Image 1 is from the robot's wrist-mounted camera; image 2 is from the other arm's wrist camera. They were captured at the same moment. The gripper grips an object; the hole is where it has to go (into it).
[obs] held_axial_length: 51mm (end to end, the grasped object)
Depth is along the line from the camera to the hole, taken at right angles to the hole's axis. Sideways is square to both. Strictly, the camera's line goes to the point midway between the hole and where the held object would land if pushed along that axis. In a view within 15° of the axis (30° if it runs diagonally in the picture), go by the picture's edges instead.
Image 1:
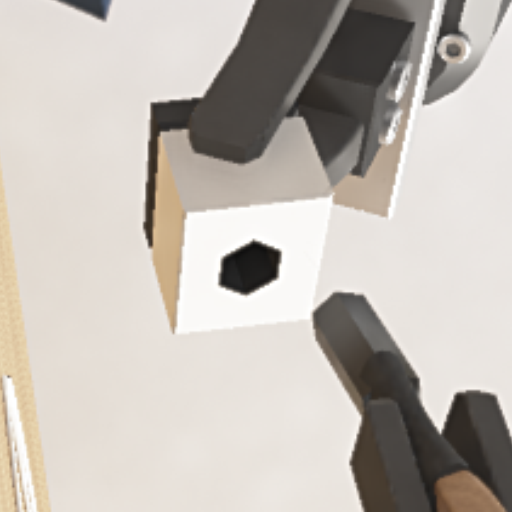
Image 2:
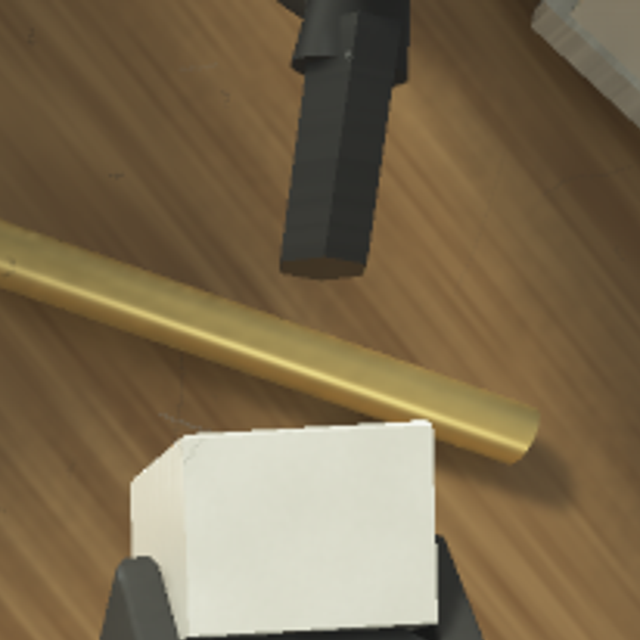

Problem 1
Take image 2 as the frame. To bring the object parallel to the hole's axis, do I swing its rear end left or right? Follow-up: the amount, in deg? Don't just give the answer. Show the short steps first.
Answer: Leading end at (322, 269)
10 mm back along its center line: (340, 135)
If it were straight, that would be at (318, 138)
The difference has a component of 22.9 px right
At about 13.8 px/mm, that's 22.9 / 13.8 = 1.7 mm
Its rear end leans asin(1.7 / 10) = 10° that way, so its leading end points left
=> 10° left

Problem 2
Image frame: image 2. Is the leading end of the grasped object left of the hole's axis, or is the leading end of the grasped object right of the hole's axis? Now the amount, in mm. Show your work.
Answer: Leading end at (322, 269), hole at (271, 451)
Gap along the axis ≈ 12.3 mm
Pushed straight in, it lands at (327, 429)
Its miss has a component of 56.4 px right
Scale that way ≈ 13.1 px/mm
Offset = 56.4 / 13.1 = 4.3 mm
=> 4.3 mm right

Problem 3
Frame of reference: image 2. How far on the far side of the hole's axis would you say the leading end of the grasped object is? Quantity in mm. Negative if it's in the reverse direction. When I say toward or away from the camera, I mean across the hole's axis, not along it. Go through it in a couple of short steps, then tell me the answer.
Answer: Image 2: leading end at (322, 269), hole at (271, 451)
Image 1: leading end at (338, 315), hole at (249, 268)
Let g be the gap along the axis, d the offset away from image 2's camera, and s the offset to the right in image 2
s ≈ 4.3 mm
In image 2 it looks 13.4 mm out along the axis: 0.98 g - 0.18 d = 13.4
In image 1 it looks 8.0 mm across the axis (right is positive): -0.79 d + 0.62 s = 8.0
Solving: g = 12.4 mm, d = -6.8 mm
=> -6.8

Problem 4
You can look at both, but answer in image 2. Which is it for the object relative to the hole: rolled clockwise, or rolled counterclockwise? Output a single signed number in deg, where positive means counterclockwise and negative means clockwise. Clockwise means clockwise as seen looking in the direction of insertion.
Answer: 14
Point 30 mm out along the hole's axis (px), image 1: (307, 442)
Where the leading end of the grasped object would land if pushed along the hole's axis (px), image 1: (313, 248)
